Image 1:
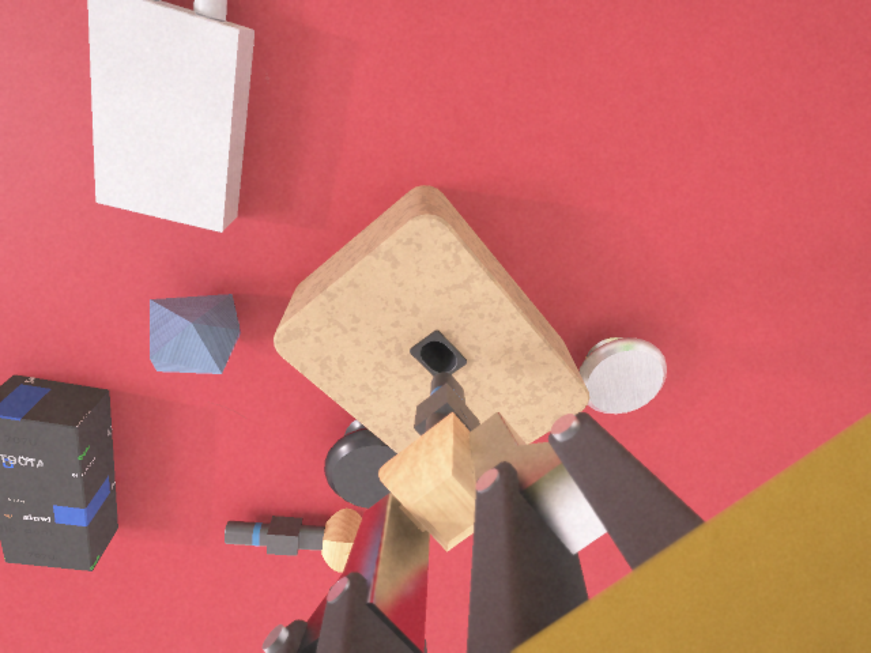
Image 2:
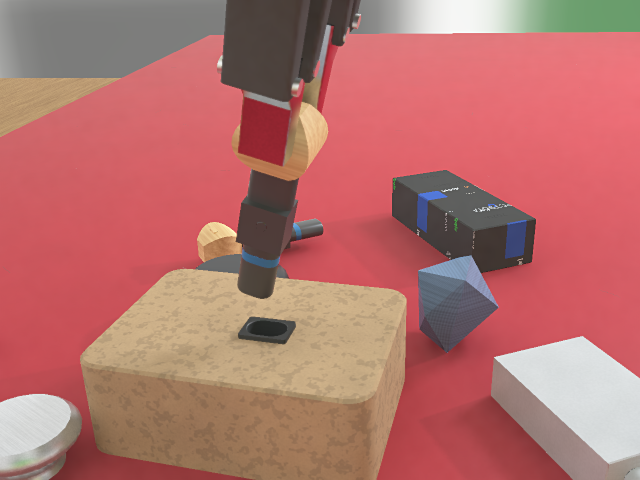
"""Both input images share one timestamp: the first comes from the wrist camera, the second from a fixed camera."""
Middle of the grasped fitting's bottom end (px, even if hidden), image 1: (447, 388)
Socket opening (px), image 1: (438, 357)
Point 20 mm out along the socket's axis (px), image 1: (441, 390)
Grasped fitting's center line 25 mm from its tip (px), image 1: (448, 417)
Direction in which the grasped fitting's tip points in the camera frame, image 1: [0.00, -0.22, 0.97]
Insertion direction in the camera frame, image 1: [-0.06, -0.49, 0.87]
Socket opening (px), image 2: (267, 327)
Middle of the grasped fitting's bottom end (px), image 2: (255, 289)
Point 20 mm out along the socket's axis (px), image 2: (263, 278)
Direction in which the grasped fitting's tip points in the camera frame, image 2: [-0.19, 0.80, 0.57]
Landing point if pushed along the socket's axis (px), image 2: (257, 326)
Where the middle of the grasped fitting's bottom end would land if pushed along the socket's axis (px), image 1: (445, 363)
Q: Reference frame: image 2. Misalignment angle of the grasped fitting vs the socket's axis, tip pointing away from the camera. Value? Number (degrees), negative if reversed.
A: 13.1
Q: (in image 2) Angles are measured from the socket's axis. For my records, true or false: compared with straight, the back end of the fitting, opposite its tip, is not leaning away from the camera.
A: True
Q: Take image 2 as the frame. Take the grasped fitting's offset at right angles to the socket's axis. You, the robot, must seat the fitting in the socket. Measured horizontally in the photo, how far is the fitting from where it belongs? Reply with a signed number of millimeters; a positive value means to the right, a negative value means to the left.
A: -3.4 mm
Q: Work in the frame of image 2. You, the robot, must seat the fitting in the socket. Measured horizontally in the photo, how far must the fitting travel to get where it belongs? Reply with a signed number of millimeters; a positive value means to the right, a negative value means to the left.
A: +3.4 mm
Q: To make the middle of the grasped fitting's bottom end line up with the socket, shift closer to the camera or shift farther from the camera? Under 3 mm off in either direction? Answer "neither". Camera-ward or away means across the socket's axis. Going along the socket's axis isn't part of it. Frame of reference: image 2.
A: neither
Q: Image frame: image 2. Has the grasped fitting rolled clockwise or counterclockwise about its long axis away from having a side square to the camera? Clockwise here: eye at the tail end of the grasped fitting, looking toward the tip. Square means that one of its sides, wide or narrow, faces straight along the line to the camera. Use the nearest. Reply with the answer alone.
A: Clockwise
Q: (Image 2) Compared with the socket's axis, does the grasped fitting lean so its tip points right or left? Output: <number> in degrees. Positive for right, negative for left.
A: -10.8
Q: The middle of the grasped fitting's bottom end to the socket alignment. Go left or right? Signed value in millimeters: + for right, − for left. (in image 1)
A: -2.2
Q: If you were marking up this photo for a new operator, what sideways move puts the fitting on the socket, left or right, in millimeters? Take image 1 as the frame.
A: Left, 2.2 mm
